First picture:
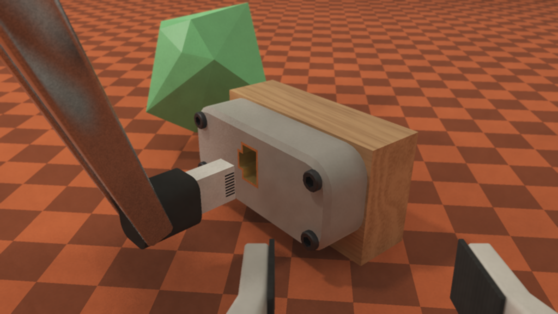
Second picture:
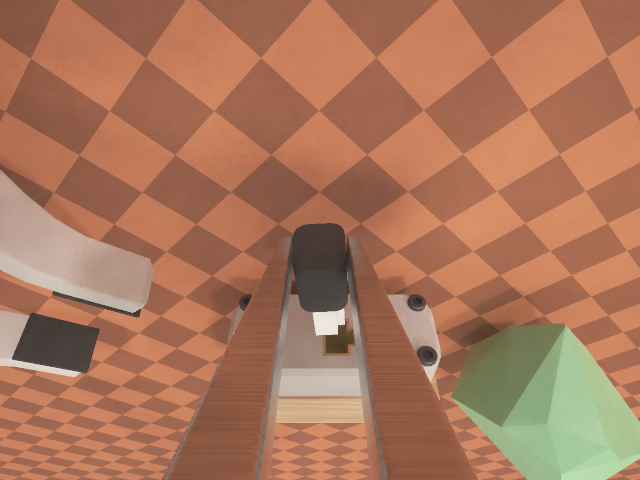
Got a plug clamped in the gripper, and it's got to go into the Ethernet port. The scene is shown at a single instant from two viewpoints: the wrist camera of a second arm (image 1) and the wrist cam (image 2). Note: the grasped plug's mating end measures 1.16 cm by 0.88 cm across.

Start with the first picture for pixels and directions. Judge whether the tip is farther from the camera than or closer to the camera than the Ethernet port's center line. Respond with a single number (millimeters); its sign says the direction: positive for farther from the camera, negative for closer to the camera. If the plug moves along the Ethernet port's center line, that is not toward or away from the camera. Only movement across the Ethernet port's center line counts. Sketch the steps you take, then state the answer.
The first picture: tip at (228, 178), Ethernet port at (249, 165)
The second picture: tip at (326, 318), Ethernet port at (336, 336)
Let g be the gap along the axis, d the offset away from the first picture's camera, and s the offset downward in the first picture
s ≈ 1.8 mm
In the first picture it looks 7.5 mm out along the axis: 0.85 g + 0.53 d = 7.5
In the second picture it looks -3.2 mm across the axis (right is positive): 0.8 d - 0.6 s = -3.2
Solving: g = 10.5 mm, d = -2.6 mm
So: -2.6
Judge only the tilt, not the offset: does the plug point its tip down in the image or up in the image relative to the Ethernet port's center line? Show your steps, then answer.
Tip at (228, 178)
20 mm back along its center line: (173, 201)
If it were straight, that would be at (171, 199)
The difference has a component of 2.5 px down in the image
At about 3.49 px/mm, that's 2.5 / 3.49 = 0.7 mm
Its rear end leans asin(0.7 / 20) = 2° that way, so its tip points up in the image
So: up
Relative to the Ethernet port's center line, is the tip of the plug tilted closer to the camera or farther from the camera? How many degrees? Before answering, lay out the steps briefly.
Tip at (228, 178)
20 mm back along its center line: (173, 201)
If it were straight, that would be at (171, 199)
The difference has a component of 1.7 px closer to the camera
At about 1.34 px/mm, that's 1.7 / 1.34 = 1.3 mm
Its rear end leans asin(1.3 / 20) = 4° that way, so its tip points farther from the camera
So: farther, 4°
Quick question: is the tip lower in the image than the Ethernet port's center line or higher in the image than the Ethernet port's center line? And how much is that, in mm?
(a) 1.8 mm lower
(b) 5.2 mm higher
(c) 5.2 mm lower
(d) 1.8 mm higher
a
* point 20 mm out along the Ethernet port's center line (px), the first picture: (197, 183)
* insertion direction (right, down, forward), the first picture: [0.77, -0.28, 0.58]
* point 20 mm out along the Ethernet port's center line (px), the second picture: (338, 300)
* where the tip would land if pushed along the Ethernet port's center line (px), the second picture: (326, 336)
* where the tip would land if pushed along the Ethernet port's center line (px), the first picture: (255, 168)
